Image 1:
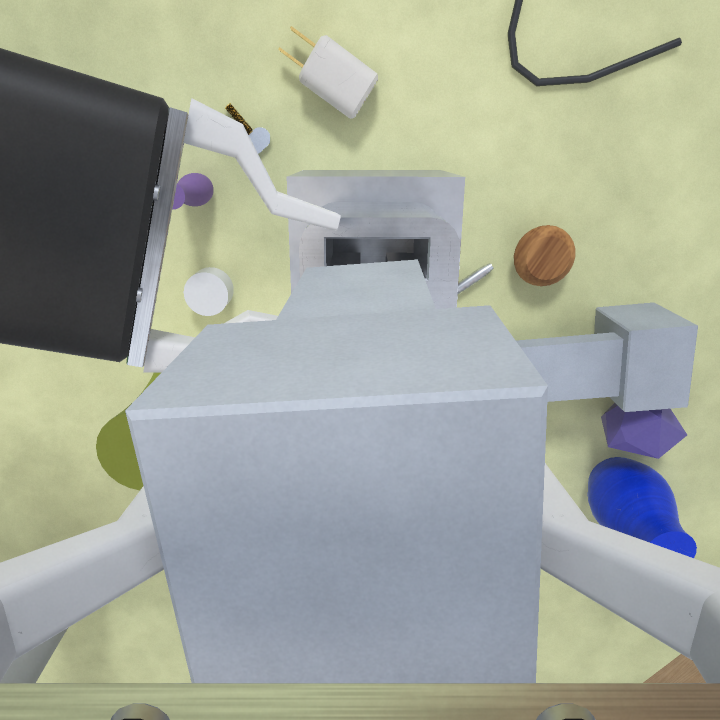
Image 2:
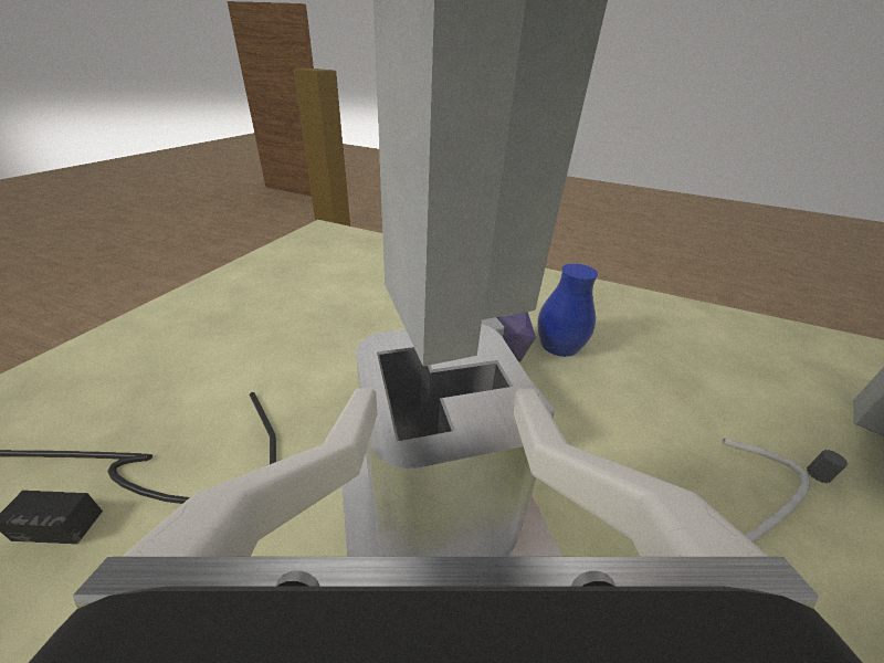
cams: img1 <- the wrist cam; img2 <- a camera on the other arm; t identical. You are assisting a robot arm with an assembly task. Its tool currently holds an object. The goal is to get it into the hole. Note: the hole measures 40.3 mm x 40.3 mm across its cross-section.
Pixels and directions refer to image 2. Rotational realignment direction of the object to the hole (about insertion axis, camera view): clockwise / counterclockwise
clockwise

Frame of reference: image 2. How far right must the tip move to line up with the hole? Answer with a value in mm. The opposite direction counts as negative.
-4.1

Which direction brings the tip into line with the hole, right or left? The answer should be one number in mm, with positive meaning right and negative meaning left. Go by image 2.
-4.1

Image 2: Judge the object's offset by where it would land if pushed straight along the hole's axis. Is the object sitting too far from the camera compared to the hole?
No

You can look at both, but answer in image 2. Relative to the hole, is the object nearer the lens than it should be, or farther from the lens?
Nearer

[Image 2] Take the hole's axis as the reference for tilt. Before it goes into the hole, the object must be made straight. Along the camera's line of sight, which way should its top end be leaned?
Away from the camera
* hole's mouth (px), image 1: (376, 289)
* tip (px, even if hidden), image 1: (365, 316)
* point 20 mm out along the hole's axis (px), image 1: (377, 302)
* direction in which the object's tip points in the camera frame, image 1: [0.04, -0.35, 0.93]
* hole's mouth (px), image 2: (447, 381)
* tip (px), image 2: (466, 313)
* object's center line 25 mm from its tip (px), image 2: (475, 229)
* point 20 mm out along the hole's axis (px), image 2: (451, 333)
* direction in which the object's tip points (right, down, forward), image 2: [-0.06, 0.79, 0.61]
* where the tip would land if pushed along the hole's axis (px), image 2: (459, 389)
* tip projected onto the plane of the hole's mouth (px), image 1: (365, 296)

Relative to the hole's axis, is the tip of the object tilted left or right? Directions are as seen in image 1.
right

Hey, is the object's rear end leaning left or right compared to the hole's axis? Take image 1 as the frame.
left
